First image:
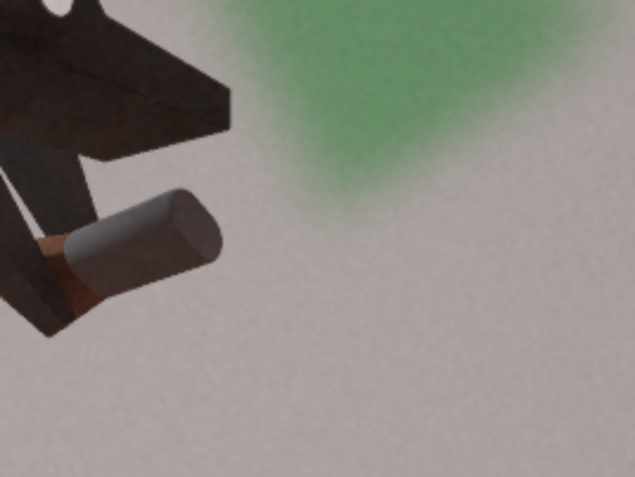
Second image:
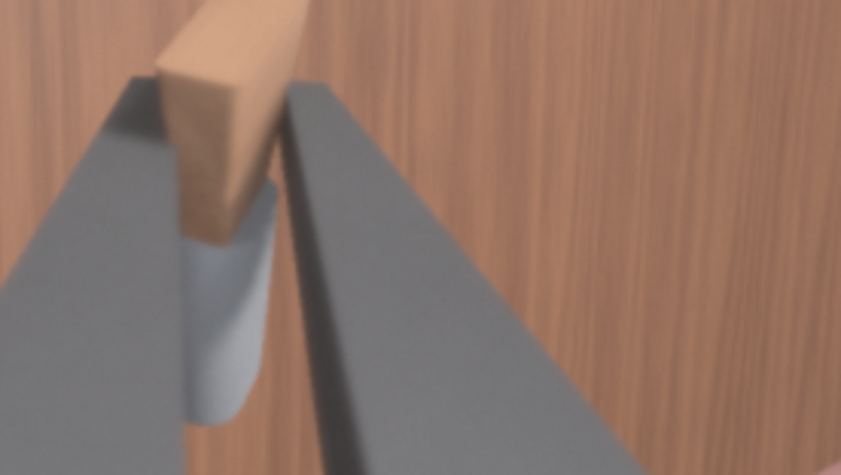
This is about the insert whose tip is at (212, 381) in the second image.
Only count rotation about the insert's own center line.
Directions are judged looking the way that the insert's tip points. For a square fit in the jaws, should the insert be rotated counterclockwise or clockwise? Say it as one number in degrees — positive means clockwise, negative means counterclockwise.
-22
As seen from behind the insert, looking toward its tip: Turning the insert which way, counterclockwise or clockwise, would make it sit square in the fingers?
Counterclockwise
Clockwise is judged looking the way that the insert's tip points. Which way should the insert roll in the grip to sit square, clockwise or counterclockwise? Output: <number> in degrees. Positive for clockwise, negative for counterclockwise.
-22
